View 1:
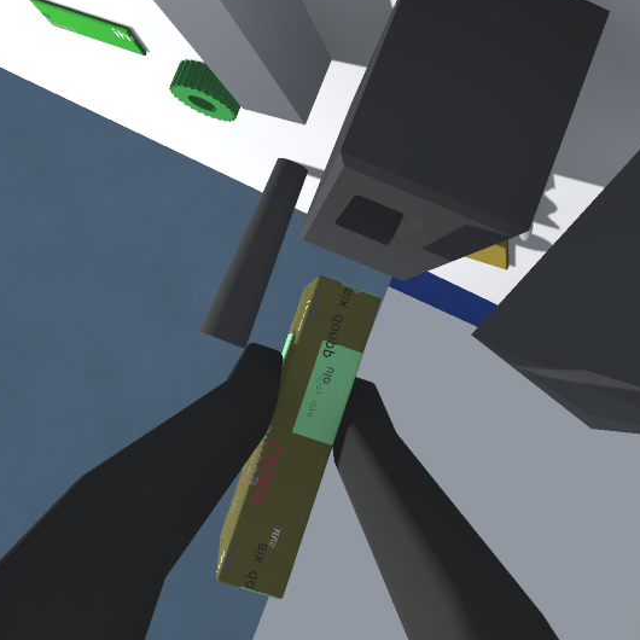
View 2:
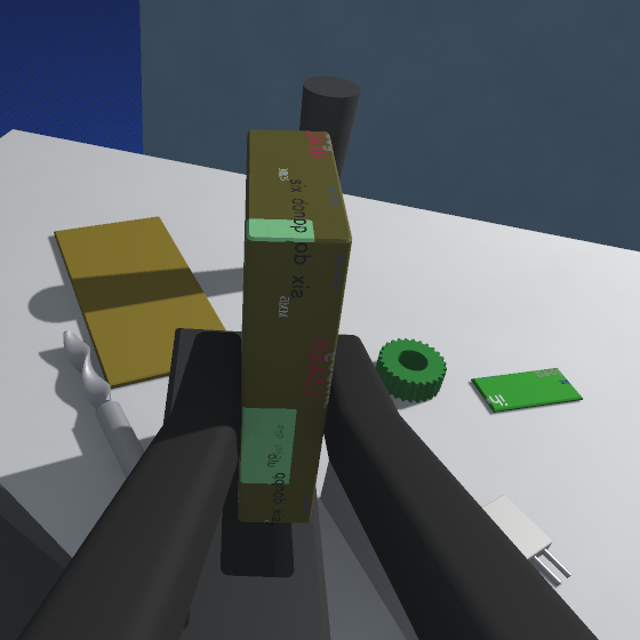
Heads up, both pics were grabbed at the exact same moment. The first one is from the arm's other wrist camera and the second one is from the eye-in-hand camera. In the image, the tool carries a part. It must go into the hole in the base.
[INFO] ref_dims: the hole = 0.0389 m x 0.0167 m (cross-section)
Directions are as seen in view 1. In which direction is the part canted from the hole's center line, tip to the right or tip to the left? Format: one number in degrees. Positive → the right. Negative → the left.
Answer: -3
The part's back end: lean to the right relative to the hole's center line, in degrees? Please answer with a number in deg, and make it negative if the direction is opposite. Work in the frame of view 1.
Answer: 3
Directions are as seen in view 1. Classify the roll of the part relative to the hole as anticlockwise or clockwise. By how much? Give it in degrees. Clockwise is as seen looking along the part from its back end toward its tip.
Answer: 0°
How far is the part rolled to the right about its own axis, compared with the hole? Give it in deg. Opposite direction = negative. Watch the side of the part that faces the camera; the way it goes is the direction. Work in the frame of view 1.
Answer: 0
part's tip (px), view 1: x=339, y=292
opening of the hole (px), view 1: x=374, y=223
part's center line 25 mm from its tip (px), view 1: x=307, y=388
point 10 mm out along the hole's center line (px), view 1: x=360, y=259
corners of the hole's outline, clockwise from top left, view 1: x=356, y=193, x=424, y=222, x=389, y=246, x=333, y=223
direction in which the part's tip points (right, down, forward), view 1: [0.32, -0.94, 0.08]
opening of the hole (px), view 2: x=256, y=502
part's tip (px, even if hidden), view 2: x=272, y=451
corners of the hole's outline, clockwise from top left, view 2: x=224, y=439, x=286, y=442, x=294, y=578, x=220, y=575
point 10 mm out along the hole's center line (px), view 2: x=260, y=477
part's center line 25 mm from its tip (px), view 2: x=278, y=373
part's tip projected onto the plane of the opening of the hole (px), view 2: x=264, y=502
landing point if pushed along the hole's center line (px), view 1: x=367, y=220
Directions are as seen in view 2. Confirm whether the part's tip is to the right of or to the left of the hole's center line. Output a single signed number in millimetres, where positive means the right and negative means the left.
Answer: 1.9
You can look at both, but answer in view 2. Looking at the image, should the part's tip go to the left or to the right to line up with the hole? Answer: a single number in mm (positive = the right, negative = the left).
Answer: -1.9
